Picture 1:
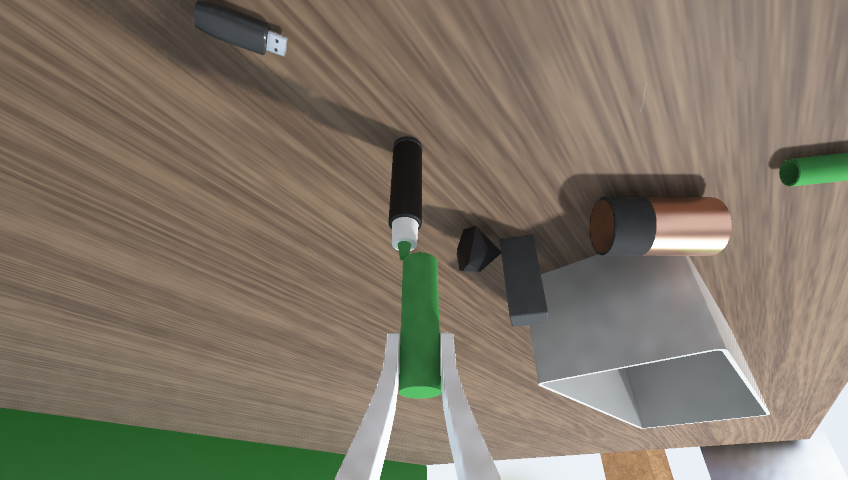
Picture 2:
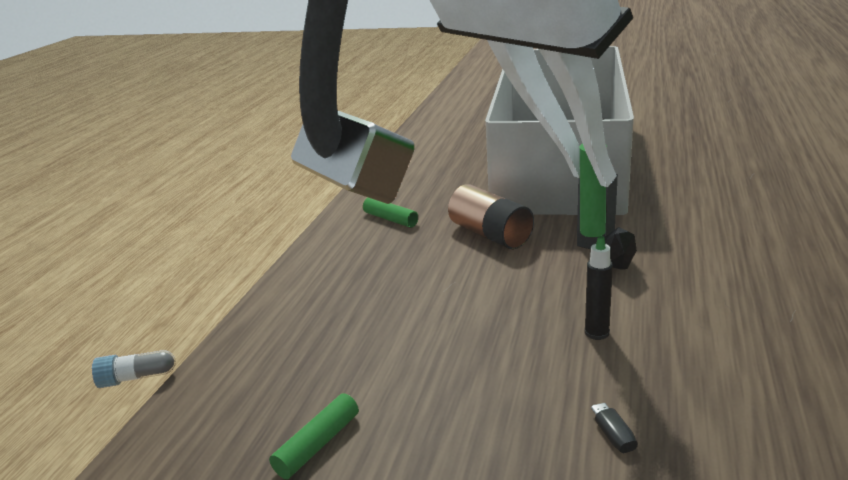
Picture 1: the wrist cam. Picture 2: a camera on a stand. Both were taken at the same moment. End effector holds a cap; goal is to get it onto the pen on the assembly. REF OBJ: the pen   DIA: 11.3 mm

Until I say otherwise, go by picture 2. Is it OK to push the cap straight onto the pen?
Not yet. Shift the cap 4.5 mm right and 4.7 mm towards the camera. Then guide it straight on.
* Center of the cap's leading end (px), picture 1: (420, 261)
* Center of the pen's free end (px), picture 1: (403, 258)
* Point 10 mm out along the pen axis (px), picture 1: (403, 280)
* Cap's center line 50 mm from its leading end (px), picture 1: (420, 389)
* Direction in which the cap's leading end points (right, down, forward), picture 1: [-0.01, -0.80, 0.60]
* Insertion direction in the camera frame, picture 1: [0.00, -0.83, 0.56]
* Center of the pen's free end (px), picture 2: (601, 237)
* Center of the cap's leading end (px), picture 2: (592, 231)
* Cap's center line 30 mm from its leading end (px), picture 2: (592, 182)
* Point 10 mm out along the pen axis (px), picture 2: (601, 221)
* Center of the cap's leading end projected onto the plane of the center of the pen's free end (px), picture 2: (592, 233)
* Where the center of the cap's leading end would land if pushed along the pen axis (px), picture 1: (420, 259)
